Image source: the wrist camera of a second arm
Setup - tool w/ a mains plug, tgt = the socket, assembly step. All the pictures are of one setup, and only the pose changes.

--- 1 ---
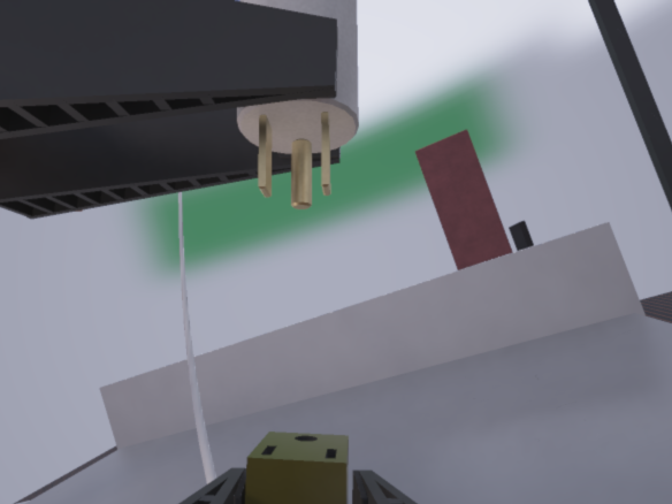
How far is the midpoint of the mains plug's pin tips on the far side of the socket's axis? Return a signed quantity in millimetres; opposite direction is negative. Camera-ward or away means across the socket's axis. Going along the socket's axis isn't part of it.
-5
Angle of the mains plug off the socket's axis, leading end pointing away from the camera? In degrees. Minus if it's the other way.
0
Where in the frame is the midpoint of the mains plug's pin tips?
[298, 199]
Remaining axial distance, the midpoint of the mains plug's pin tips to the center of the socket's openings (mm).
53 mm

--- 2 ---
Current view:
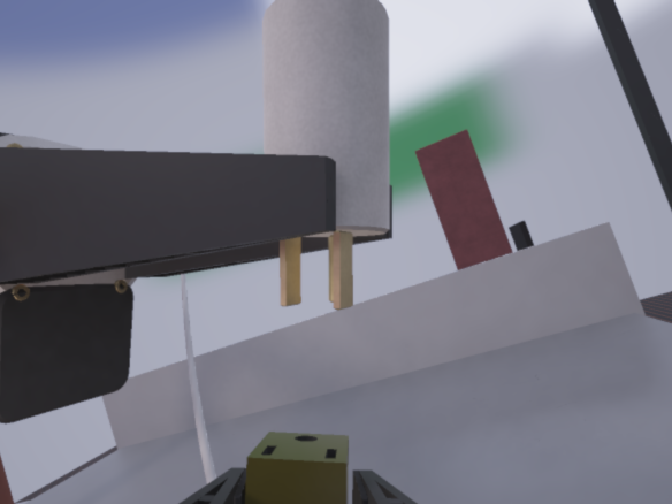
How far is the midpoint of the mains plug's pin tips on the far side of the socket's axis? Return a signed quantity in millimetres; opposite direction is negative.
0
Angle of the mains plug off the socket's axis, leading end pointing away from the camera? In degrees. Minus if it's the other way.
9
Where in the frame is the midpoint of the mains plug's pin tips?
[327, 304]
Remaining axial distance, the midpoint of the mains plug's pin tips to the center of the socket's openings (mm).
30 mm
